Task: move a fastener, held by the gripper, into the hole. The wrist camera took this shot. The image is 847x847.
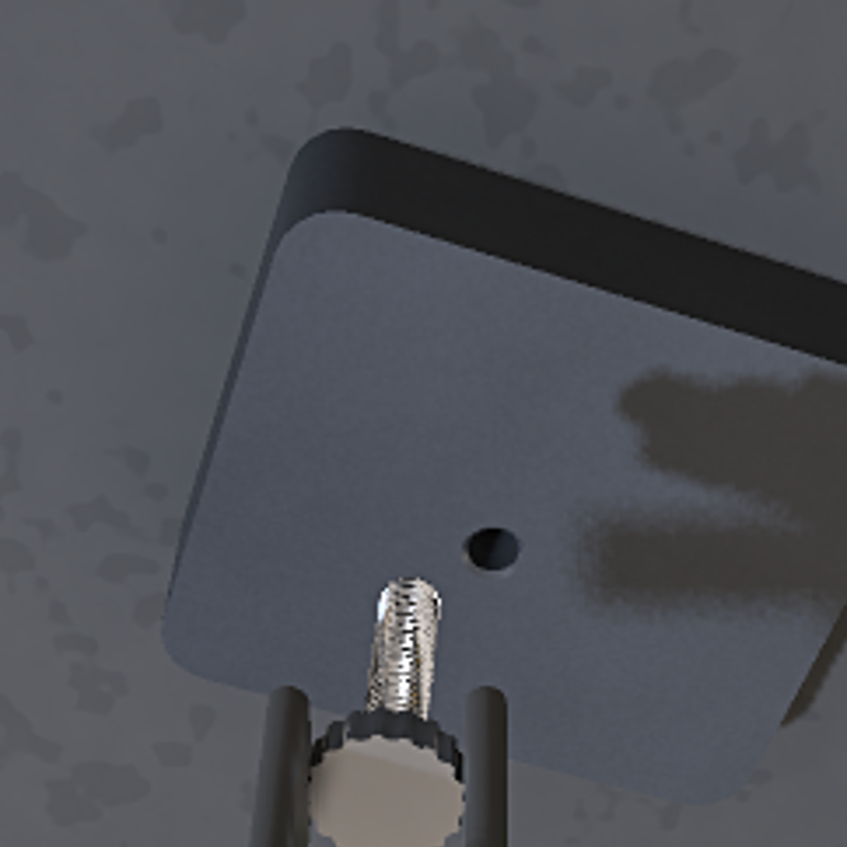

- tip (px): (410, 600)
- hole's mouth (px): (493, 553)
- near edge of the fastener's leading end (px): (410, 576)
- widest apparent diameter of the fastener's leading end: 59 px
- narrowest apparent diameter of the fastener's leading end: 47 px
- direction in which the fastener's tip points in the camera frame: [0.04, -0.60, 0.80]
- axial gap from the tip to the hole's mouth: 44.6 mm
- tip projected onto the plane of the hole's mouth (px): (424, 334)
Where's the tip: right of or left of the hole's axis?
left
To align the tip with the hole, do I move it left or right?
right
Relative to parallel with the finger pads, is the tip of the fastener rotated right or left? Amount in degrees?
right, 2°
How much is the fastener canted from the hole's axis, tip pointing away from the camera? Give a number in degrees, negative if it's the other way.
+1
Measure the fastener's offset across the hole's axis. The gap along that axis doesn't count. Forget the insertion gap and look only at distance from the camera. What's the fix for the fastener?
Move it away from the camera.
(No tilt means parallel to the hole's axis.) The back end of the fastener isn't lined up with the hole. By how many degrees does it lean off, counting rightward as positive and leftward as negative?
-2°
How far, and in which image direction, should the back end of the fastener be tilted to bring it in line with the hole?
2° to the right
